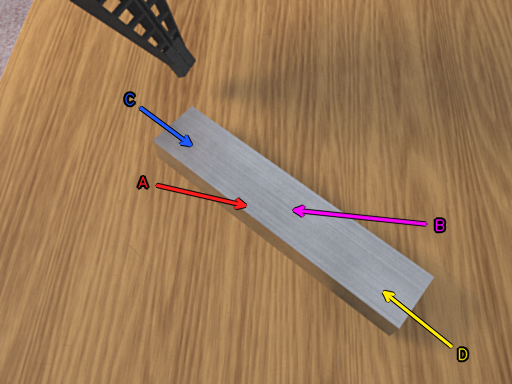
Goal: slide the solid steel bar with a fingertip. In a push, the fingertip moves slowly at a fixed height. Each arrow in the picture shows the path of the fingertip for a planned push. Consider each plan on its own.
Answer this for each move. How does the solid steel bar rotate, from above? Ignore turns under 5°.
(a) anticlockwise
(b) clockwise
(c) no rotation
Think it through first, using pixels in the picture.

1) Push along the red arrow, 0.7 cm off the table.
Center of mass: [281, 210]
Path: [157, 185] to [244, 205]
Looking along the push, its line passes 0.1 cm right of the center of mass.
The fingertip meets that side 64° from head-on, so it slides along it, and the force ends up left of the center of mass.
That turns it clockwise.
Answer: b

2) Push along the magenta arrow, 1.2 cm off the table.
Center of mass: [281, 210]
Path: [425, 224] to [294, 210]
The line of the push goes through the center of mass.
The fingertip meets that side 57° from head-on, so it slides along it, and the force ends up left of the center of mass.
That turns it clockwise.
Answer: b
